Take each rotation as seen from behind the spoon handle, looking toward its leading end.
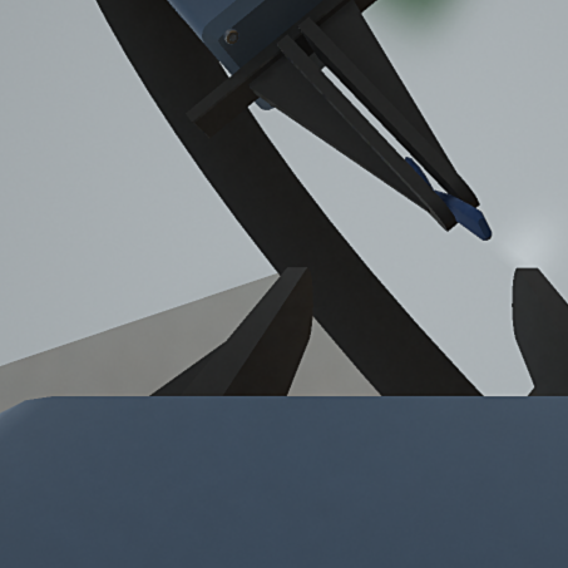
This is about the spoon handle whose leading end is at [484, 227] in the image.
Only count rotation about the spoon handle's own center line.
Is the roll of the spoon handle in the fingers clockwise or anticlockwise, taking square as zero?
Anticlockwise
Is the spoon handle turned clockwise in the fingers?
No
